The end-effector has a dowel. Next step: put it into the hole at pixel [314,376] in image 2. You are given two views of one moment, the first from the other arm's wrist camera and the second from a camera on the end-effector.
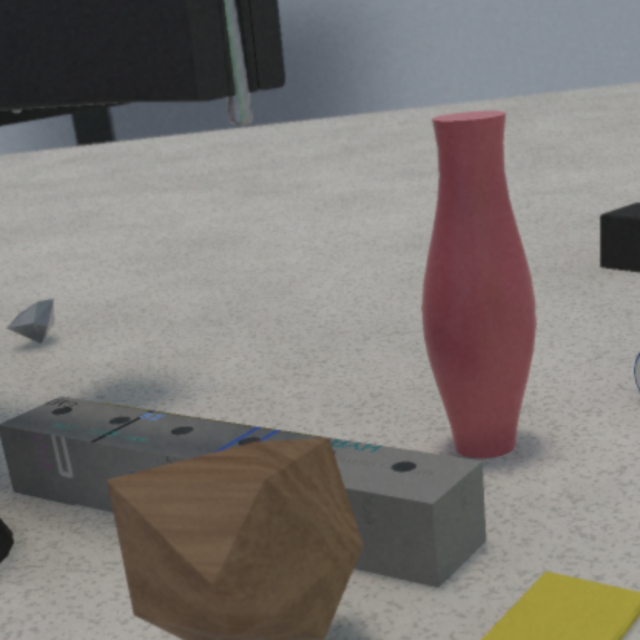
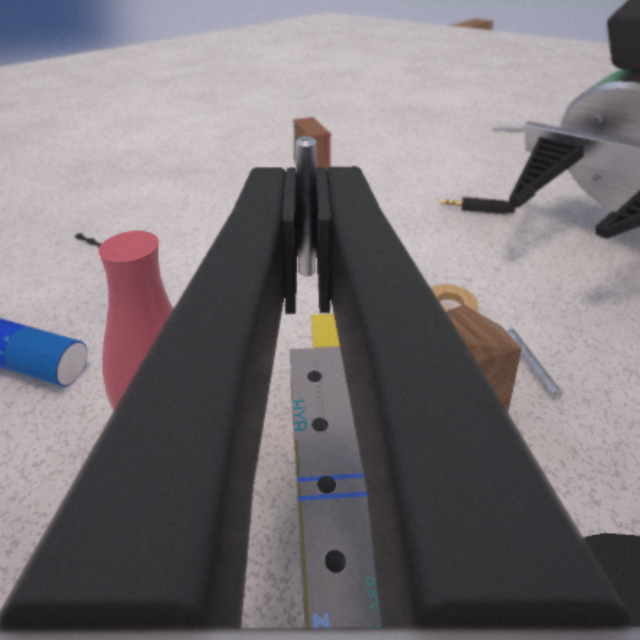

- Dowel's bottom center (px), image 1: (242, 124)
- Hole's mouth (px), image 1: (403, 466)
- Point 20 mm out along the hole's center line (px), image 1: (396, 379)
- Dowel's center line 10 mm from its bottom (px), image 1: (234, 74)
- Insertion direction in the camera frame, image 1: [0.09, 0.91, 0.41]
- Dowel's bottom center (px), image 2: (307, 273)
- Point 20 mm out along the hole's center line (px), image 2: (314, 333)
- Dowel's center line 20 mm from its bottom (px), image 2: (306, 205)
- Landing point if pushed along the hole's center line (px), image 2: (309, 465)
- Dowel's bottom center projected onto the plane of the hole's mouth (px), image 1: (283, 437)
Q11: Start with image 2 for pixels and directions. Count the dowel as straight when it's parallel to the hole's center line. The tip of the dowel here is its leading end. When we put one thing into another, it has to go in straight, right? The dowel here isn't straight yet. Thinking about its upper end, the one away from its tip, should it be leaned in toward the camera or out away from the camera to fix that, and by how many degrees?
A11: Out away from the camera, 1.7 degrees.
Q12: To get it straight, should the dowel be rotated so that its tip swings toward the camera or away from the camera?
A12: Toward the camera
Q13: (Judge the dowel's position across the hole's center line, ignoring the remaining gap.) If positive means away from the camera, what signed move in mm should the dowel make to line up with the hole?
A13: +36 mm
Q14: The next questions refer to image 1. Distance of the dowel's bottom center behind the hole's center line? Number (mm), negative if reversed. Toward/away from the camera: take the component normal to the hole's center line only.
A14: 25
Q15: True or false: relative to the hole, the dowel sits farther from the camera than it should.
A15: True
